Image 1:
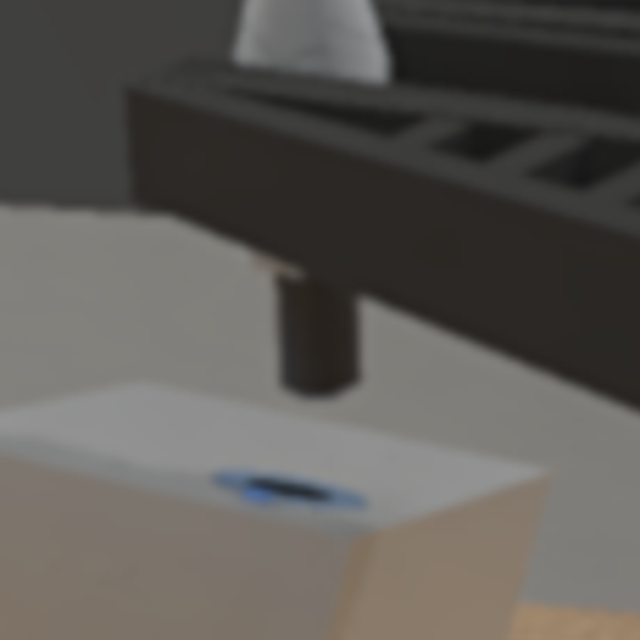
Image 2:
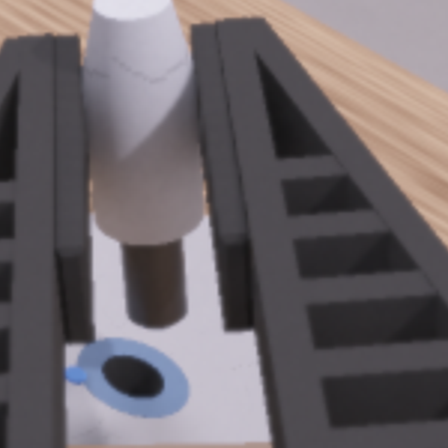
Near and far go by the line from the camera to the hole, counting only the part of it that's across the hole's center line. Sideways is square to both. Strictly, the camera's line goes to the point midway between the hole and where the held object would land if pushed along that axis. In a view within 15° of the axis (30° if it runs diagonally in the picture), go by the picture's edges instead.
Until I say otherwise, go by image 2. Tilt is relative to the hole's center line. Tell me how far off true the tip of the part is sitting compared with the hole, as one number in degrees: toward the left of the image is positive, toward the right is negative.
-20°
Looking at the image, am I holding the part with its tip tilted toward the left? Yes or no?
No
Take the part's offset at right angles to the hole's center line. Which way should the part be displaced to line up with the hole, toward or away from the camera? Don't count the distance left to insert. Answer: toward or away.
away
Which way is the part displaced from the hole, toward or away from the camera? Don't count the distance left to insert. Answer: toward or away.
toward
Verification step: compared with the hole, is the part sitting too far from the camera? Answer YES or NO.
NO
